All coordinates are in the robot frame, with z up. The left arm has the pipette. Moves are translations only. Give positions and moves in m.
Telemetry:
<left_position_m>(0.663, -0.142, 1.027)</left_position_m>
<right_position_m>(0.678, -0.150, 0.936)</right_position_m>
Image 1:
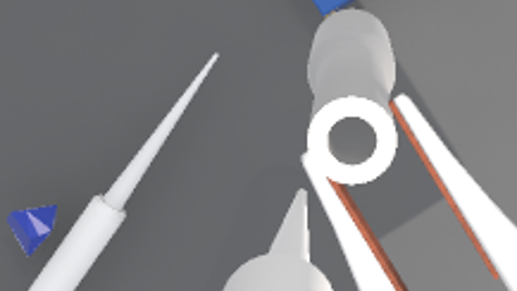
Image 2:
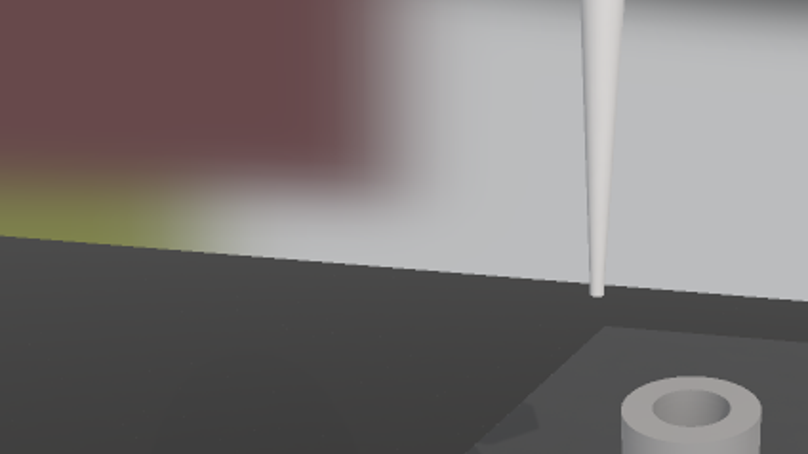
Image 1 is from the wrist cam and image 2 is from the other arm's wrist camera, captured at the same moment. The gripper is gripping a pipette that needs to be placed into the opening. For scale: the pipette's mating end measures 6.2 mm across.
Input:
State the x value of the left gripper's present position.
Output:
0.663 m

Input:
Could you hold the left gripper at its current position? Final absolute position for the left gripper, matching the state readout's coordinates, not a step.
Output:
(0.663, -0.142, 1.027)
